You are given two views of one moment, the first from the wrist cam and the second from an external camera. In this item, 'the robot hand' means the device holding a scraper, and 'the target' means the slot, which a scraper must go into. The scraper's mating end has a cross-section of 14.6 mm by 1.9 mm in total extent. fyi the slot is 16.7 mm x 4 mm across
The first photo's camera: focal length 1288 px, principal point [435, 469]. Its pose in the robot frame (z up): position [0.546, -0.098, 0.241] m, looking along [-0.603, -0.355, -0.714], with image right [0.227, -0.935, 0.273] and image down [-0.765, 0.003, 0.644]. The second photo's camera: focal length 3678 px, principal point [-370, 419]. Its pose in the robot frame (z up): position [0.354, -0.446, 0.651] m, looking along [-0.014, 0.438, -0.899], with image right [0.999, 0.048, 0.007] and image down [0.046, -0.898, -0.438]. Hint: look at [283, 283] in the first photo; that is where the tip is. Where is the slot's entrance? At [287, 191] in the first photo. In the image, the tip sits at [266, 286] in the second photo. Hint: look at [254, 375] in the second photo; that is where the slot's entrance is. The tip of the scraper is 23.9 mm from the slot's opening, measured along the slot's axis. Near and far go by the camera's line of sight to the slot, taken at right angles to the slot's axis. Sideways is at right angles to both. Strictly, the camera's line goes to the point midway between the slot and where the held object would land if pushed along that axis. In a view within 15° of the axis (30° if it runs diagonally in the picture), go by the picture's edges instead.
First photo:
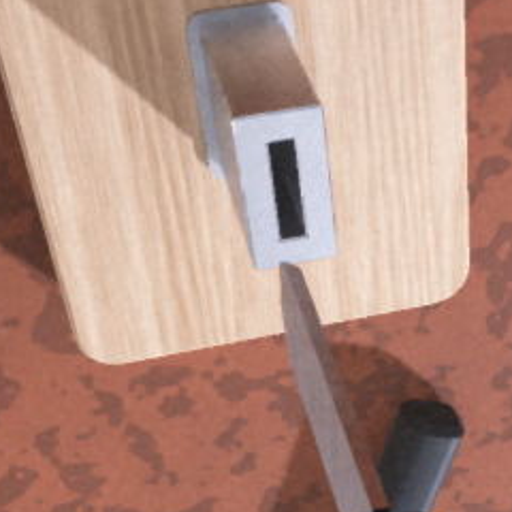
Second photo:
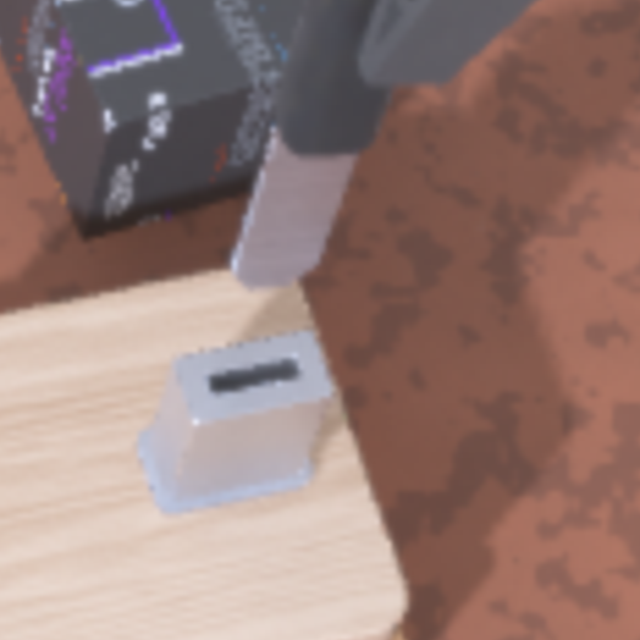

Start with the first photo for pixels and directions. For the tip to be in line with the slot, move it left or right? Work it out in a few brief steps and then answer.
Tip at [283, 283], slot at [287, 191]
Gap along the axis ≈ 23.9 mm
Pushed straight in, it lands at [253, 198]
Its miss has a component of 34.2 px left
Scale that way ≈ 6.58 px/mm
Offset = 34.2 / 6.58 = 5.2 mm
Answer: Right
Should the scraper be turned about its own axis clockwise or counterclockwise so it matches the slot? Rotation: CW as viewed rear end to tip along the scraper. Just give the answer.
Counterclockwise
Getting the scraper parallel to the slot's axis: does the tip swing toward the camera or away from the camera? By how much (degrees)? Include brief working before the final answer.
Tip at [283, 283]
30 mm back along its center line: [330, 416]
If it were straight, that would be at [330, 416]
The difference has a component of 0.0 px away from the camera
At about 6.25 px/mm, that's 0.0 / 6.25 = 0.0 mm
Its rear end leans asin(0.0 / 30) = 0° that way
Answer: 0 deg
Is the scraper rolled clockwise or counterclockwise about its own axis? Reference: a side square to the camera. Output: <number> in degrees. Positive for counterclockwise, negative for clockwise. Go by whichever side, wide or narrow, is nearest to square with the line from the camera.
-15
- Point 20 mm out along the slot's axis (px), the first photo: [315, 261]
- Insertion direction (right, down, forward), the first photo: [-0.27, -0.64, 0.71]
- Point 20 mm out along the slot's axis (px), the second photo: [272, 323]
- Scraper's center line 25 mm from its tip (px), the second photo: [291, 215]
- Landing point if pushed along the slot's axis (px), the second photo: [244, 349]
